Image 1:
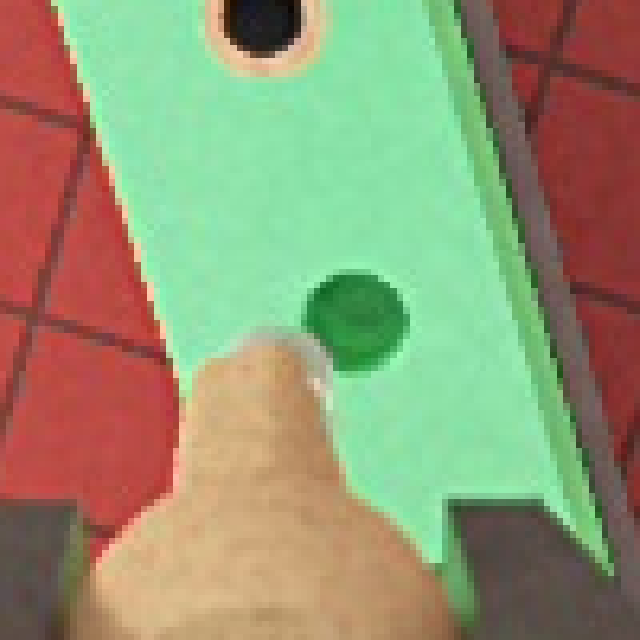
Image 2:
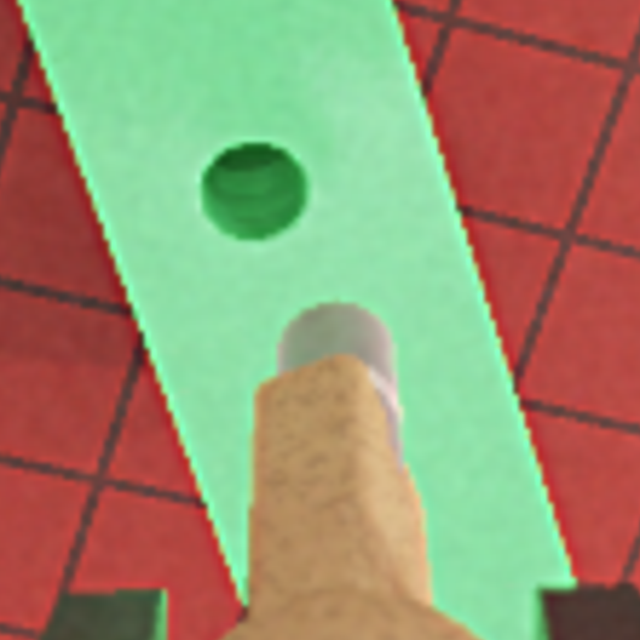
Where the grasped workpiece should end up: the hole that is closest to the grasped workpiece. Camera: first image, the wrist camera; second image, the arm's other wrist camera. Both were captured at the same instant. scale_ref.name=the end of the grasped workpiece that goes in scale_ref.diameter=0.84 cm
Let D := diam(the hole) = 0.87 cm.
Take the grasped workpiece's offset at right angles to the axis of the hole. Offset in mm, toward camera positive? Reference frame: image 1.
1.9 mm
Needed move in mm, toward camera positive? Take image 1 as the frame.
-1.9 mm
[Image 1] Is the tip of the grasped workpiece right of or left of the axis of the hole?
Left
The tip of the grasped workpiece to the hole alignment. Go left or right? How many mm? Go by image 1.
5.1 mm right
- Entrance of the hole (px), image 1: (355, 324)
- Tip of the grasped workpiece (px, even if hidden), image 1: (274, 376)
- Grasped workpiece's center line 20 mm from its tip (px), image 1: (270, 476)
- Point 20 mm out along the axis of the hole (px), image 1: (340, 407)
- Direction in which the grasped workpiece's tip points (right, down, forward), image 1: [0.02, -0.30, 0.95]
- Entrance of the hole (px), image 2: (253, 193)
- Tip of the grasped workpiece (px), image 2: (335, 351)
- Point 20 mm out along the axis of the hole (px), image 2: (269, 305)
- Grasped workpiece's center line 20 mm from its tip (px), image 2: (340, 503)
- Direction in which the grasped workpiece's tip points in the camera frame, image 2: [-0.04, -0.28, 0.96]
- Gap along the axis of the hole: 22.0 mm
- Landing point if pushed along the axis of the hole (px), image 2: (310, 223)
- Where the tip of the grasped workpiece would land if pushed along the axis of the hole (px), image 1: (298, 288)
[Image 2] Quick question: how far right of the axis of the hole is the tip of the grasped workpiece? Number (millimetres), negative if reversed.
+4.1
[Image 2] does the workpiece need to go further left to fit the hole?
yes
